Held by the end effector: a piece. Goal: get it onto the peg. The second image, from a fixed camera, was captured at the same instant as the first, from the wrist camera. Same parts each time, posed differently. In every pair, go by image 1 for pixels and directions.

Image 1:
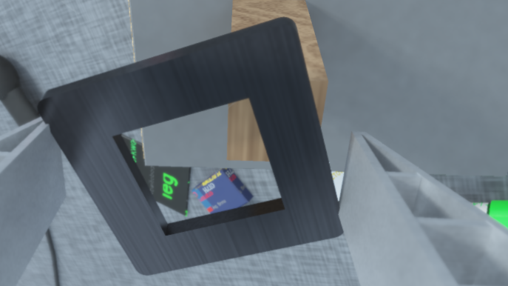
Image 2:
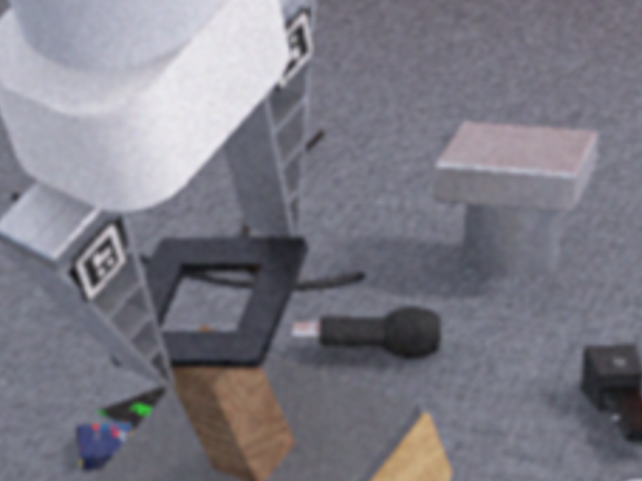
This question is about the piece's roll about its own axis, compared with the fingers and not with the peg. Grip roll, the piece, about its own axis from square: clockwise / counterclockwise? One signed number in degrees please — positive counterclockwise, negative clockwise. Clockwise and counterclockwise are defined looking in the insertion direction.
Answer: 20
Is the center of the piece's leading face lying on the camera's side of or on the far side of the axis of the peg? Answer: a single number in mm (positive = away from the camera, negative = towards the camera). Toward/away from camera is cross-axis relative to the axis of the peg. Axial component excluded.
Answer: 7.0
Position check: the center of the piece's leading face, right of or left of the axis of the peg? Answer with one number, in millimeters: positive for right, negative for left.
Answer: -14.3
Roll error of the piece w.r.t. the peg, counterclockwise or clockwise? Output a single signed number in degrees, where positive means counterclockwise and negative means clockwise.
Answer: 19
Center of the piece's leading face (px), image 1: (203, 162)
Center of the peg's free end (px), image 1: (274, 123)
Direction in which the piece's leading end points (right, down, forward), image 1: [0.04, -0.63, 0.78]

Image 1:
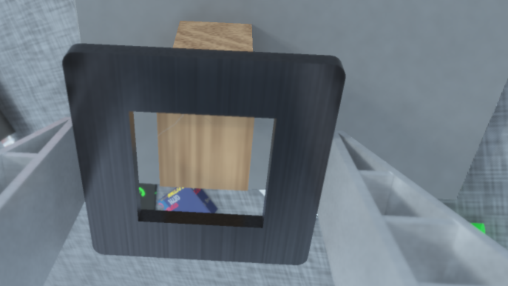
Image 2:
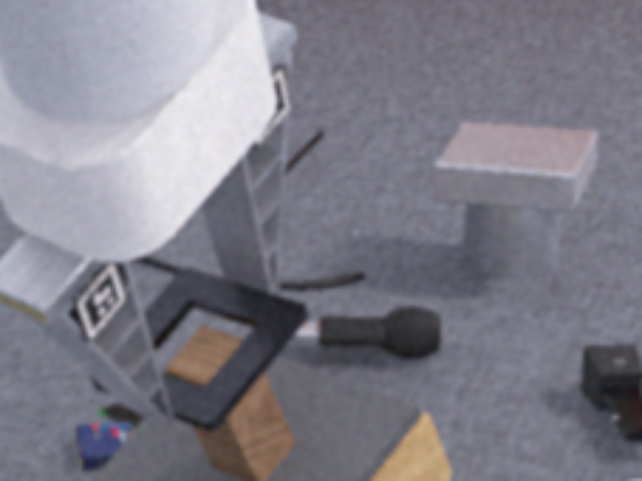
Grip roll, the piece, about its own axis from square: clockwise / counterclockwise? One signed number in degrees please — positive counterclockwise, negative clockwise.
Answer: 0
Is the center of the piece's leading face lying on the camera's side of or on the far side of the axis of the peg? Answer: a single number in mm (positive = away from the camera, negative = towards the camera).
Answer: 2.6
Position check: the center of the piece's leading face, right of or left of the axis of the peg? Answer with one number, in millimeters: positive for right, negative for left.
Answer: -0.2
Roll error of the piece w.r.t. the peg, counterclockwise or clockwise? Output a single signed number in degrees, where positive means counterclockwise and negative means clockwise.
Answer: 0
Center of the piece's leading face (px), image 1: (202, 162)
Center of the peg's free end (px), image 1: (204, 151)
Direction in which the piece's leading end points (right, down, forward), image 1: [0.04, -0.63, 0.78]

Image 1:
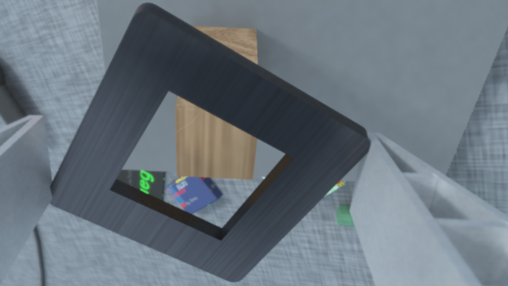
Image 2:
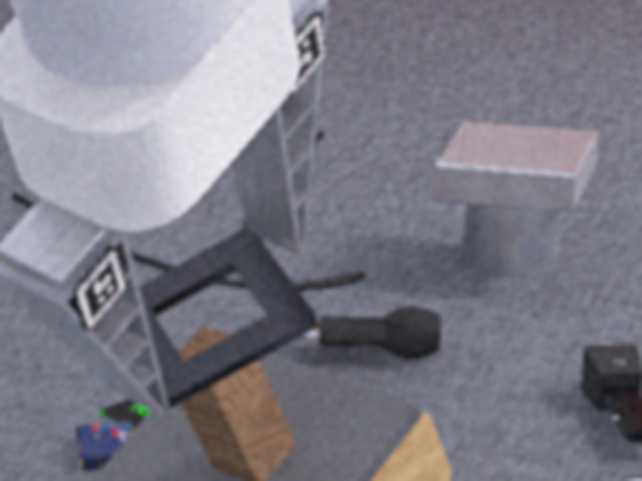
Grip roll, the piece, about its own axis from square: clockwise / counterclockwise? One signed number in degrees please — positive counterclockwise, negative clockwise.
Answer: -29
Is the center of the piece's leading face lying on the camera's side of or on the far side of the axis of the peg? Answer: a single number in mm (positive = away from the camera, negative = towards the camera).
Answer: -5.8
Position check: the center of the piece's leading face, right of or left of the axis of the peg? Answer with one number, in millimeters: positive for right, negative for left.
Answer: -3.3
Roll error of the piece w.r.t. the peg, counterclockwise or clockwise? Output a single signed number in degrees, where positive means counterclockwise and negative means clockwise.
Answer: -29
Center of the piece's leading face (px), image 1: (199, 162)
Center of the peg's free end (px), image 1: (216, 146)
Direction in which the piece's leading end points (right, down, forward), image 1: [0.05, -0.65, 0.76]

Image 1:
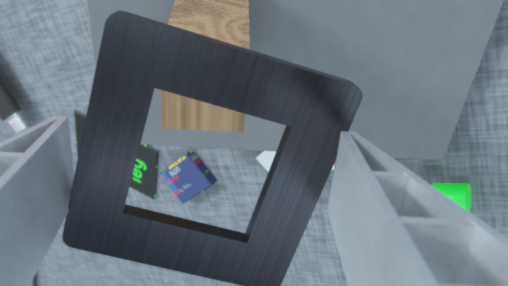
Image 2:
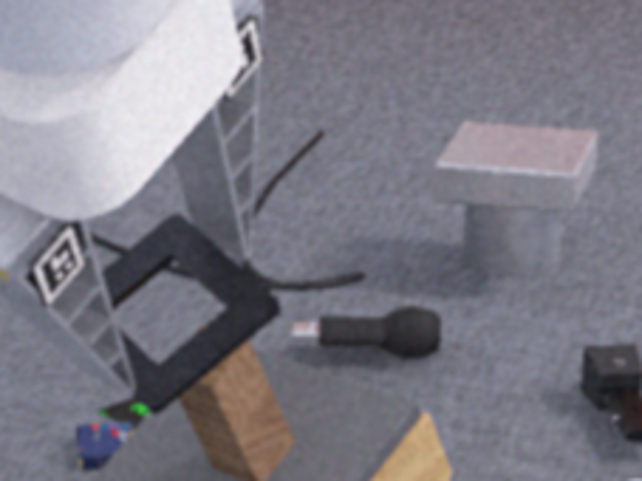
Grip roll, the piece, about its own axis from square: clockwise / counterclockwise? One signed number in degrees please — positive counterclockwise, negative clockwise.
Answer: -15
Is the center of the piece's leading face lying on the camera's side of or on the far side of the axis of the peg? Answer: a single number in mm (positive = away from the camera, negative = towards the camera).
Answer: 7.6
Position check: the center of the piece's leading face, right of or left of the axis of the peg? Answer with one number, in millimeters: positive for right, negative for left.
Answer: 1.8
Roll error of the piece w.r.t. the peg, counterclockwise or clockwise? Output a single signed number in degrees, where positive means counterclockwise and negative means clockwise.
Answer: -15
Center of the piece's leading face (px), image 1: (203, 163)
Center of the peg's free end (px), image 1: (203, 93)
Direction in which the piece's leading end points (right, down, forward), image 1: [-0.05, -0.45, 0.89]
